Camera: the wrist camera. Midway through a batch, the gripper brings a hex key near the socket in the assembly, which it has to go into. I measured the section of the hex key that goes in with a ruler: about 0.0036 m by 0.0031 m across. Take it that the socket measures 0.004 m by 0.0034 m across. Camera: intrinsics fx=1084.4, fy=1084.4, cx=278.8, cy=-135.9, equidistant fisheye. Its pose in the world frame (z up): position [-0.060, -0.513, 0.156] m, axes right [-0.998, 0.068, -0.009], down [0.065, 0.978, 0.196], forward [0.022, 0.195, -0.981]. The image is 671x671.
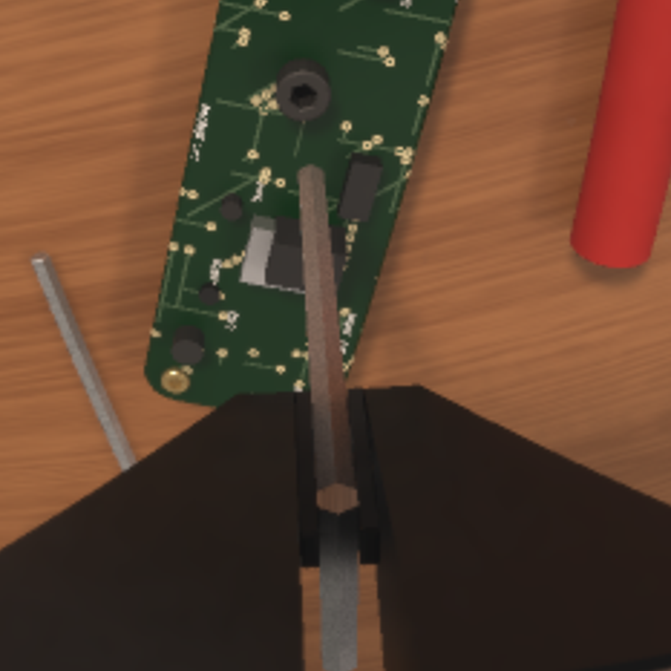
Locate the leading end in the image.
(310, 175)

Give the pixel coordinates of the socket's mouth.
(303, 97)

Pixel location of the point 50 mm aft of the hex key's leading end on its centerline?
(332, 445)

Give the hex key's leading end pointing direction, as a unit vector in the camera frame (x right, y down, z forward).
[-0.01, -0.20, 0.98]

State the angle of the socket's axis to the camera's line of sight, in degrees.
24 degrees

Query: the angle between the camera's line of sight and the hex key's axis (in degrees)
28 degrees

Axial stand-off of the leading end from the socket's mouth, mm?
20.1 mm

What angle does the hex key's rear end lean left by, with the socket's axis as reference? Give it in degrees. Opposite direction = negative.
-1

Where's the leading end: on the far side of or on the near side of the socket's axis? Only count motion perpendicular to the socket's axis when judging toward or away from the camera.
Far side

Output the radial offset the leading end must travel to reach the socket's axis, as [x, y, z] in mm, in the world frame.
[0.6, -2.0, 0.0]

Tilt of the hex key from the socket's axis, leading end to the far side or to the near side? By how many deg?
0 degrees

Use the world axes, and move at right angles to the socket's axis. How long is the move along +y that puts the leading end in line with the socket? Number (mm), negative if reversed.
-2.0

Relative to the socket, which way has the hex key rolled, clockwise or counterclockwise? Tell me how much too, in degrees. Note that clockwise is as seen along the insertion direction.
Can't tell exactly from this view: probably between 5 degrees clockwise and 24 degrees counterclockwise. I'd look again from closer, or from another side.

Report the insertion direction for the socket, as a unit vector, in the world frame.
[0.00, 0.00, -1.00]
